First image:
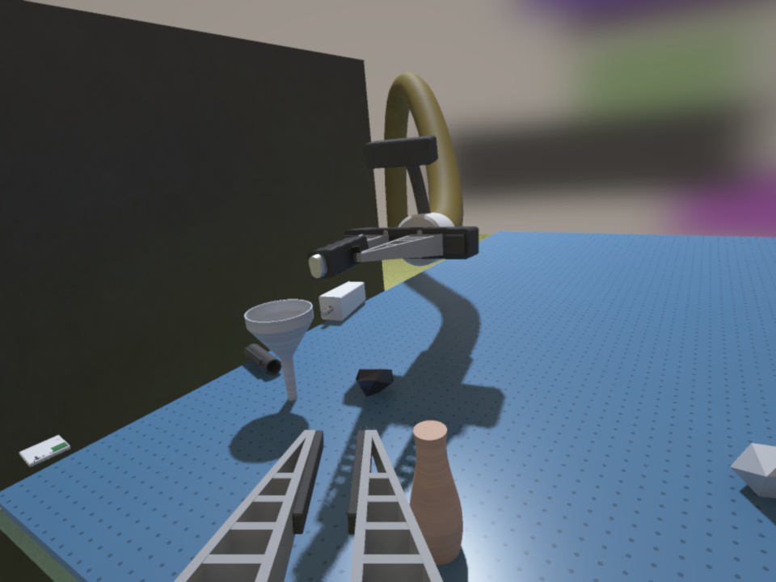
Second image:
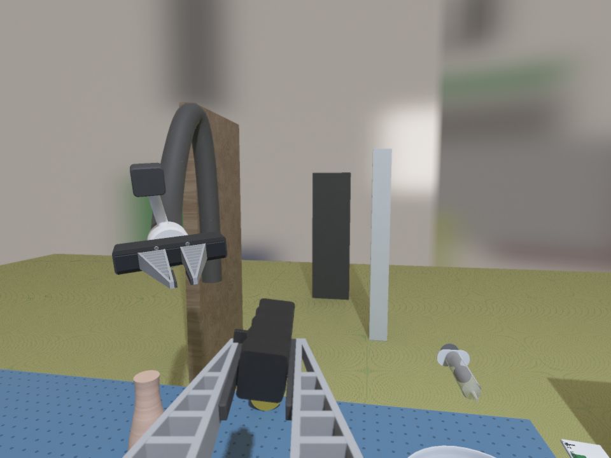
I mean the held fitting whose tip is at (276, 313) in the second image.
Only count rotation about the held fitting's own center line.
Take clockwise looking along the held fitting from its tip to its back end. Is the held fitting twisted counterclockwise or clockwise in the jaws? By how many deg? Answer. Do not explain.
7° counterclockwise
